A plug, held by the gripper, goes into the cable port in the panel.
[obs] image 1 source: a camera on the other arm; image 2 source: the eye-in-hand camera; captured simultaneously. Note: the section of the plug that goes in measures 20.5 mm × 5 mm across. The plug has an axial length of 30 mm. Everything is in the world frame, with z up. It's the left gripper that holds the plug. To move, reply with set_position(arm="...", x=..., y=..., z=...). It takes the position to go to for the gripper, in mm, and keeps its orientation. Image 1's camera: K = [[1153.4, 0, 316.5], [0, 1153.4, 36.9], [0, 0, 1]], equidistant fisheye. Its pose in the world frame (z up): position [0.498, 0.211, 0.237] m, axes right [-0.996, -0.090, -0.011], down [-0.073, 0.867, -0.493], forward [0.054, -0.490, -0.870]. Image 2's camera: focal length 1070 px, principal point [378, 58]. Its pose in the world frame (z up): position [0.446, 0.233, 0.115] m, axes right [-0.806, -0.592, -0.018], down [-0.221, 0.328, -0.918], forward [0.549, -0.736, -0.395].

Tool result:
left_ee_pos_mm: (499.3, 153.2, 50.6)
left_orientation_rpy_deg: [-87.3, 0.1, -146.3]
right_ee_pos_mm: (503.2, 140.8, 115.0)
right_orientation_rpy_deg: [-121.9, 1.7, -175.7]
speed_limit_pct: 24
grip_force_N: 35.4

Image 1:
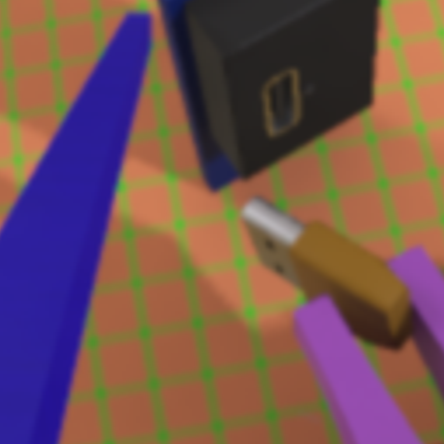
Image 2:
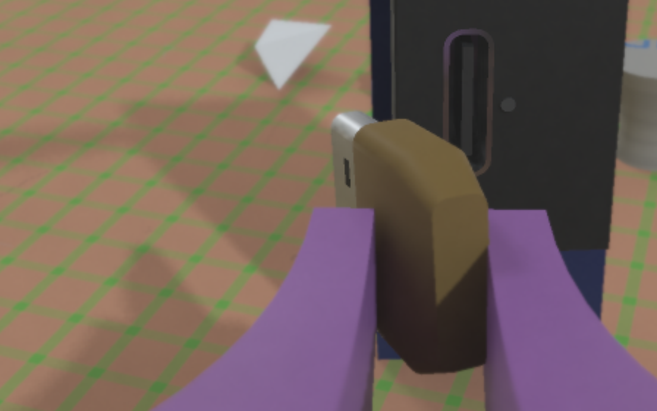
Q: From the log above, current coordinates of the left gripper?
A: (499.3, 153.2, 50.6)
